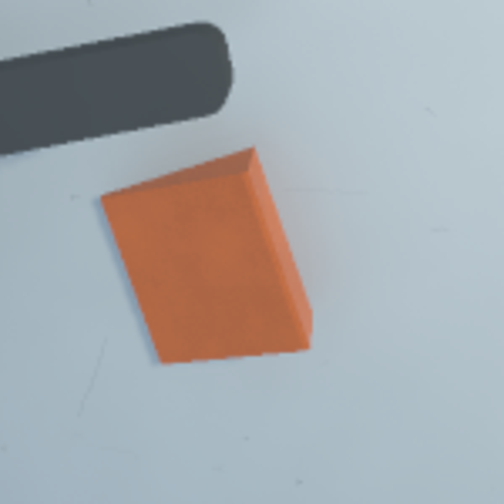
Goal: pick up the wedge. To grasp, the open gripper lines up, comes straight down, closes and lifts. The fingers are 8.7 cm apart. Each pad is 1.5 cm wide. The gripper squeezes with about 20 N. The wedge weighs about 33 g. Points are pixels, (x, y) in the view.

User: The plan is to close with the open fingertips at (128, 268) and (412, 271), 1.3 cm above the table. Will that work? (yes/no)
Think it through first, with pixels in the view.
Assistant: Way in: clear.
The fingers overlap it by 0.8 cm from their tips.
They meet a corner or a slope.
That's too steep for friction to hold.
Answer: no
